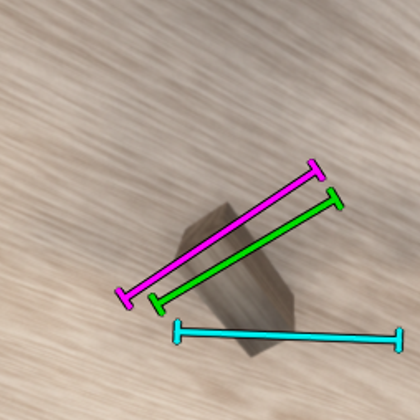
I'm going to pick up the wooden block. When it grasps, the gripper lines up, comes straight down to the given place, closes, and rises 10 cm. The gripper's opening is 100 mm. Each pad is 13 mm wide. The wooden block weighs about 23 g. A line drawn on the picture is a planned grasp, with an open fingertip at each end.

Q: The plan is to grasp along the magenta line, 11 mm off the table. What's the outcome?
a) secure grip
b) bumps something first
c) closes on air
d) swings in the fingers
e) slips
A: a
